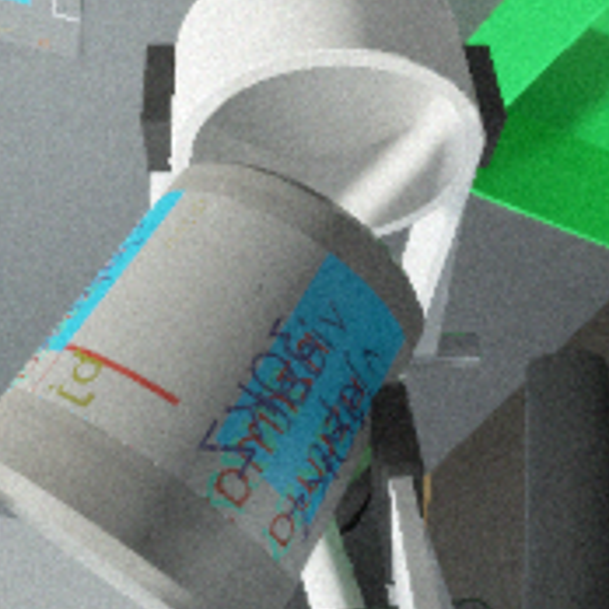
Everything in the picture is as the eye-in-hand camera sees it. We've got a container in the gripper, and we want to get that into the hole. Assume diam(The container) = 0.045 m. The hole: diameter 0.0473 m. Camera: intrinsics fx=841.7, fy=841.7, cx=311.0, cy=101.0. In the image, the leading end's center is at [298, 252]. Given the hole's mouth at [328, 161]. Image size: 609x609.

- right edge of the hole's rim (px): [465, 150]
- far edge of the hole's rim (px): [332, 236]
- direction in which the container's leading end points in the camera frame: [0.49, -0.68, 0.55]
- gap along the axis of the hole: 17.6 mm
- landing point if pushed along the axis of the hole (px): [293, 163]
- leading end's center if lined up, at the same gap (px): [337, 250]

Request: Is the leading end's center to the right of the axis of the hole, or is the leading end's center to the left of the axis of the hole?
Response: left

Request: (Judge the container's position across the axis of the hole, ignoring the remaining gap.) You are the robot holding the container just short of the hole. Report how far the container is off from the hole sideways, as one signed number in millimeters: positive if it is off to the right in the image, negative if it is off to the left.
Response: -6.1 mm

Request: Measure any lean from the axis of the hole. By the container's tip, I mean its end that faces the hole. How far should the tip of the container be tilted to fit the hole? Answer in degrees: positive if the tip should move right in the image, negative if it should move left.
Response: -33°
